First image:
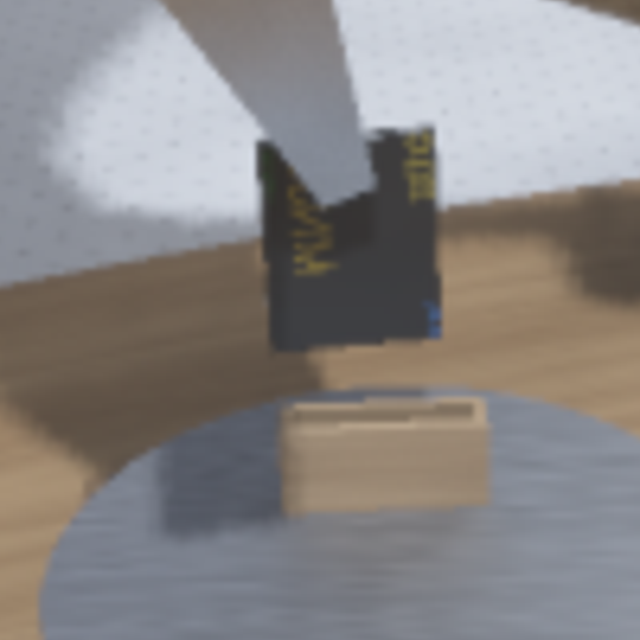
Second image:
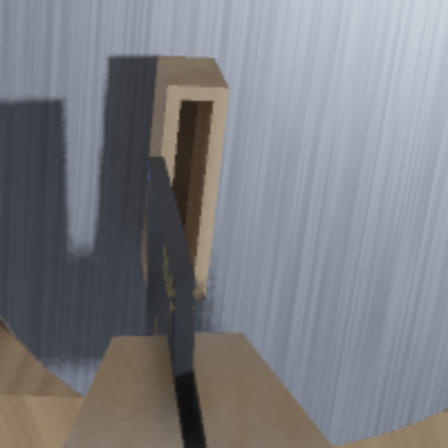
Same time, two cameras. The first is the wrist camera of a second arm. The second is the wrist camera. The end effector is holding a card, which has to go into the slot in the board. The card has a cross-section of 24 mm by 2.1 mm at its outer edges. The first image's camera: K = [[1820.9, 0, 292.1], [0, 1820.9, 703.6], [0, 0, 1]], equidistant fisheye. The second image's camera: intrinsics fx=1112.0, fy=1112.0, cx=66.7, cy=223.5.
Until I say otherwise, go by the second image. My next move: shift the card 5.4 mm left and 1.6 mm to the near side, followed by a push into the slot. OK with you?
No. That move goes the wrong way. Roll the card 5 deg clockwise, as seen from its rear end. Move the card 5.4 mm right and 1.6 mm to the near side. Then guide it straight in.
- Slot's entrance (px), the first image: [381, 414]
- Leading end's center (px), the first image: [356, 343]
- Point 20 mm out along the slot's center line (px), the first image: [376, 289]
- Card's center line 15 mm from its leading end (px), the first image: [351, 248]
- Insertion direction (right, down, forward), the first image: [0.06, 0.76, 0.64]
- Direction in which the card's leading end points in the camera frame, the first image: [0.06, 0.76, 0.64]
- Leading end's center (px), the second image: [155, 248]
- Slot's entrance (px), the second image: [187, 197]
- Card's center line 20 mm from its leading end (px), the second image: [170, 328]
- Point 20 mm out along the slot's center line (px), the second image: [206, 265]
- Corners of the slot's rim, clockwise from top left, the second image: [180, 99], [213, 101], [193, 288], [162, 286]
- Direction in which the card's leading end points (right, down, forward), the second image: [-0.01, -0.41, 0.91]
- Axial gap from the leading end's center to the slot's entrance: 9.1 mm
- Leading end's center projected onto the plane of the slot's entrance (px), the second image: [149, 218]
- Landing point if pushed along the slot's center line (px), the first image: [358, 398]
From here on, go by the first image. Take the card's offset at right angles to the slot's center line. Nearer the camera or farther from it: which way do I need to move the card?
Nearer the camera.
